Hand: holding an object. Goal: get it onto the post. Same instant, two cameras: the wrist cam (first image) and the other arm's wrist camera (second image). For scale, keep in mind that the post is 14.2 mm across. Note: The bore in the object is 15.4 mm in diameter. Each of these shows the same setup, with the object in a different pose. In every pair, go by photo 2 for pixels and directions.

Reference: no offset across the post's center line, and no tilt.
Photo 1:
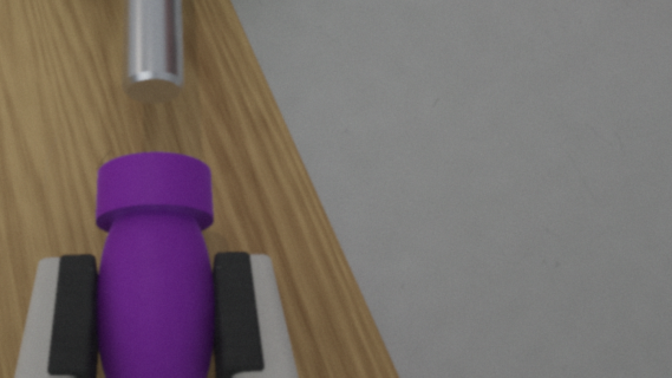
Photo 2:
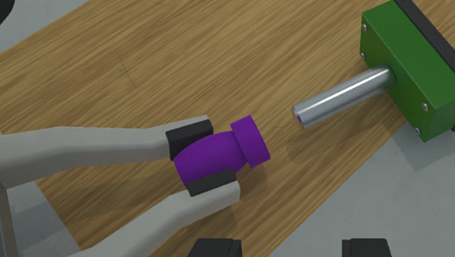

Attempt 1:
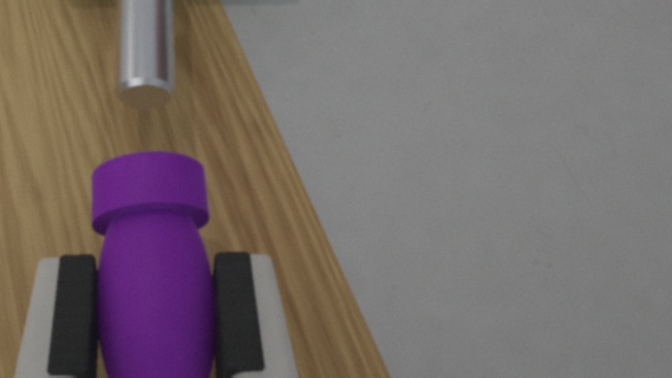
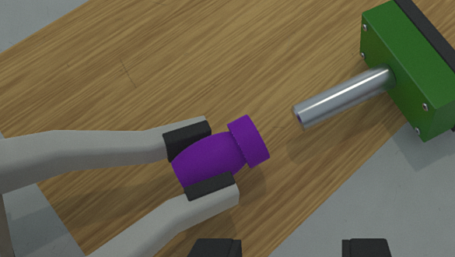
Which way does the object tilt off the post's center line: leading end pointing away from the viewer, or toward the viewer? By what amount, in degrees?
1.5° away
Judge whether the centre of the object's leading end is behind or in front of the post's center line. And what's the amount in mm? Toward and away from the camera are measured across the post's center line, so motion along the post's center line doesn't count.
3 mm in front
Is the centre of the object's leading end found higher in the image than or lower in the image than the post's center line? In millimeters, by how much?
1 mm higher
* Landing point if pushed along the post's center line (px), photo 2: (296, 117)

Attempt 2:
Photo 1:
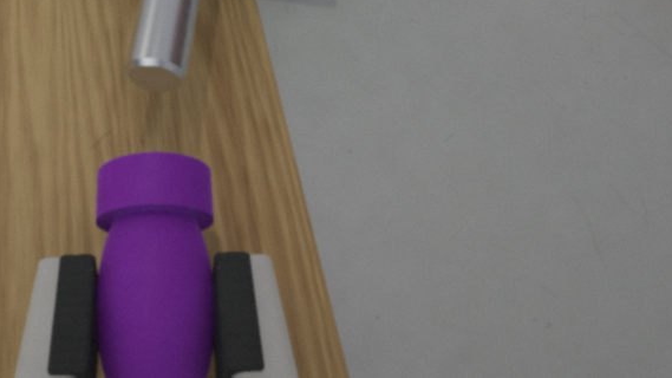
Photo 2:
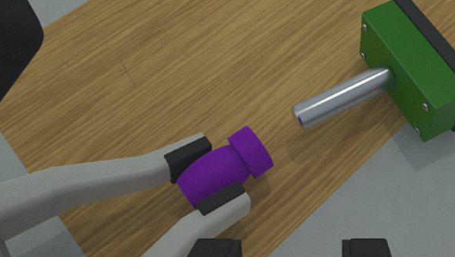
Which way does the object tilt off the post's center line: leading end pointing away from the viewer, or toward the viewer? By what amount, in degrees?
4.9° away
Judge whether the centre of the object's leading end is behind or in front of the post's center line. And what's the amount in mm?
0 mm
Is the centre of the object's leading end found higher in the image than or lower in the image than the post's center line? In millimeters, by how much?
4 mm lower
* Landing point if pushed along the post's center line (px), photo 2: (299, 126)
